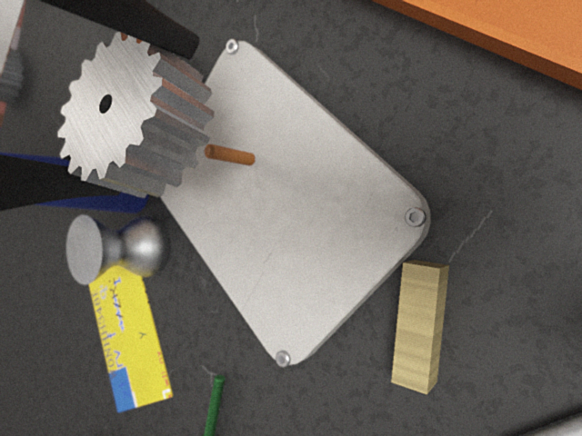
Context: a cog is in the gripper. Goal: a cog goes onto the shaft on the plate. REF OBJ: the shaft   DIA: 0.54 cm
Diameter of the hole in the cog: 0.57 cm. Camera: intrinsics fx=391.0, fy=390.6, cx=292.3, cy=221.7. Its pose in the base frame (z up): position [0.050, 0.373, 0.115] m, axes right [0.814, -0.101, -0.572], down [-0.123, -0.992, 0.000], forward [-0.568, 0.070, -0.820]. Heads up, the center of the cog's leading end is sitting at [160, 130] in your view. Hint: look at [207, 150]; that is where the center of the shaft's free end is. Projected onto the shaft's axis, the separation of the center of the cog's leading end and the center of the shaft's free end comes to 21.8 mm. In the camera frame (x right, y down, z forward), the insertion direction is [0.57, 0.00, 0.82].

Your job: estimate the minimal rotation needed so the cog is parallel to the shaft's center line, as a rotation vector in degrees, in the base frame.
[10, -6, 0]
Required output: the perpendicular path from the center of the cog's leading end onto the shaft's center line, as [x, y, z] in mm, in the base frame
[-2.8, -2.4, 0.0]
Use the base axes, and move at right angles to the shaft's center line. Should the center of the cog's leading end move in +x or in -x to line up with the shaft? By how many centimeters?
-x, 0.28 cm
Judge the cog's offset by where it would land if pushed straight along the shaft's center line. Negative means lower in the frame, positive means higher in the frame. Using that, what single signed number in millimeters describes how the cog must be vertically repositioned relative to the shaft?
-3.2 mm
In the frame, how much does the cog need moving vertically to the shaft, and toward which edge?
3.2 mm, toward the bottom edge
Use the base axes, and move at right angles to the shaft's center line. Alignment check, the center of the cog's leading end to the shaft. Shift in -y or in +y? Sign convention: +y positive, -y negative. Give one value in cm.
-0.24
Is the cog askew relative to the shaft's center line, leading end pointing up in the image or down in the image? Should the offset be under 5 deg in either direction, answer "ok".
Down
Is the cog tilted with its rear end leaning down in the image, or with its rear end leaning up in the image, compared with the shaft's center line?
Up
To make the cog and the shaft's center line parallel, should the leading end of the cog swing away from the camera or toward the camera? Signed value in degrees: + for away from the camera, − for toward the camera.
-2
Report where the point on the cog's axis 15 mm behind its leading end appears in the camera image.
[119, 110]
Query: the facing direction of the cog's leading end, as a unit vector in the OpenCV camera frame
[0.50, 0.18, 0.85]
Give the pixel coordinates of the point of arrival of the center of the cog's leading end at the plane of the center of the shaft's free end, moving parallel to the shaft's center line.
[212, 142]
